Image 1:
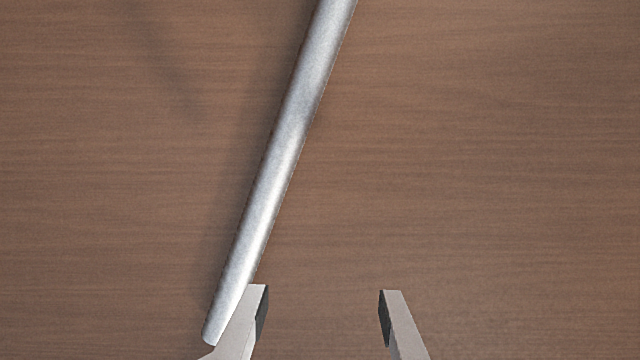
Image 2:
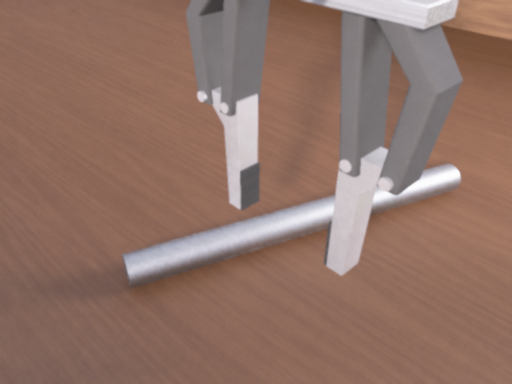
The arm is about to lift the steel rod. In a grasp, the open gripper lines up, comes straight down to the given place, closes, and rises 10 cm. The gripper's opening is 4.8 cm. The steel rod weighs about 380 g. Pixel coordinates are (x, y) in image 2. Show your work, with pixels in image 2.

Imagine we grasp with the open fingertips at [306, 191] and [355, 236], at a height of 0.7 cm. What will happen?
Way in: clear.
The fingers overlap it by 1.0 cm from their tips.
Width at the pads: 1.7 cm
Once gripped, the pads press on it head-on.
Weight: about 380 g
Center of mass: [309, 217], 1.4 cm horizontally from the middle of where it's gripped
The pads can hold that.
Answer: It's held firmly, and lifts cleanly.
